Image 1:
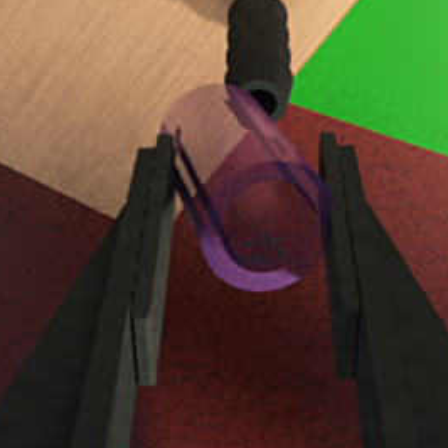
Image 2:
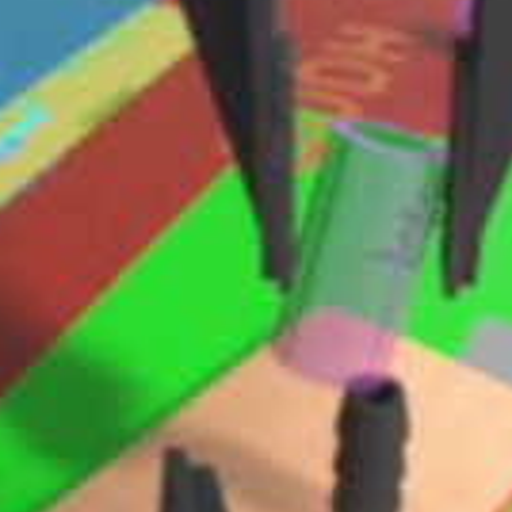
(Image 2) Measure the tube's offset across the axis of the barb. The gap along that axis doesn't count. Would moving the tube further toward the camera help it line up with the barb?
No
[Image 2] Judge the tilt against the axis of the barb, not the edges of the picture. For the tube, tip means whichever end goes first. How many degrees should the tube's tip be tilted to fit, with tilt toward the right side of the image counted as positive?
13.6°
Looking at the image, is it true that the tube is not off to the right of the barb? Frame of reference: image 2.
Yes
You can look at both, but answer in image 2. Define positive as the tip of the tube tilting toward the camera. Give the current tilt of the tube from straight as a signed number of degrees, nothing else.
15.3
